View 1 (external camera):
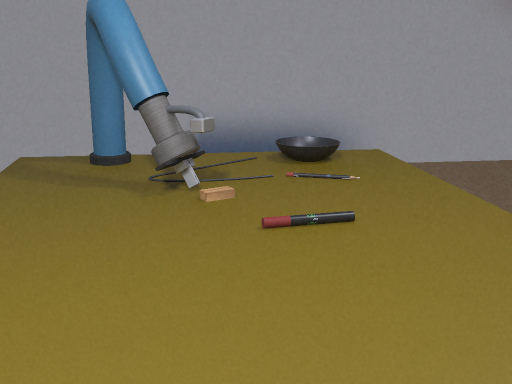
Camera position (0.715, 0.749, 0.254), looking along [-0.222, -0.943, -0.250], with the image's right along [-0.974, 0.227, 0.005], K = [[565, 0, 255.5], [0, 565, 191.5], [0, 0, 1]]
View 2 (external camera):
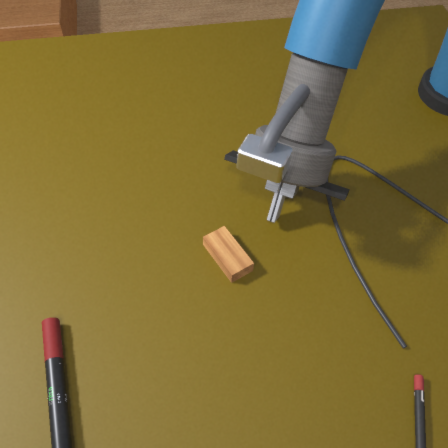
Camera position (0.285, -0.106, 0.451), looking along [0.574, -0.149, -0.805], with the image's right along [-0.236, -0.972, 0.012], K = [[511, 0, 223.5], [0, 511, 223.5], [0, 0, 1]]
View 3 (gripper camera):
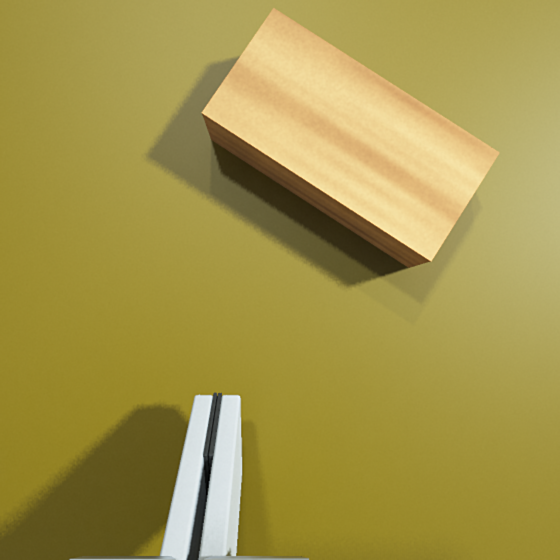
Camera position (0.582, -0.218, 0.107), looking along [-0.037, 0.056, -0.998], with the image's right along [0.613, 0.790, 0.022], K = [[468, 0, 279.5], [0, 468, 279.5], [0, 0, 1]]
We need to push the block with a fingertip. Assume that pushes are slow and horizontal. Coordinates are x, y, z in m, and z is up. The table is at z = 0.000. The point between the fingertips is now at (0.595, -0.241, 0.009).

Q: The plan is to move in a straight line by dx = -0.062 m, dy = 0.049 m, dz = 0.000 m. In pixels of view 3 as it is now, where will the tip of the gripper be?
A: (224, 59)

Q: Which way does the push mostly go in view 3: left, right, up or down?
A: up

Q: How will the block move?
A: It slides, and turns clockwise by about 30° (seen from above).

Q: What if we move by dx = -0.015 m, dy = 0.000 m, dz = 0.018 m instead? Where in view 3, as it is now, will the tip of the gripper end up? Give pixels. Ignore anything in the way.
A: (153, 387)
